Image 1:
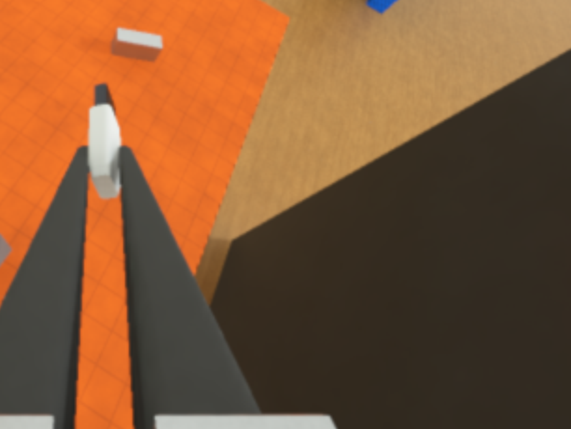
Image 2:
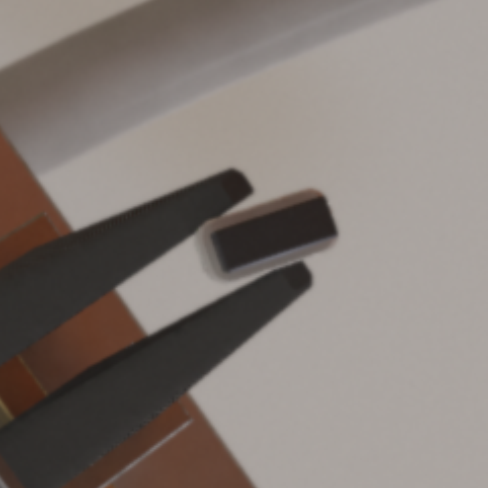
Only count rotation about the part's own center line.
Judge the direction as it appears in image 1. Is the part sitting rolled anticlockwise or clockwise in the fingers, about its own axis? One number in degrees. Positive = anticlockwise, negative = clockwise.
16
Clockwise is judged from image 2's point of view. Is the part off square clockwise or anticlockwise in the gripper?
Clockwise
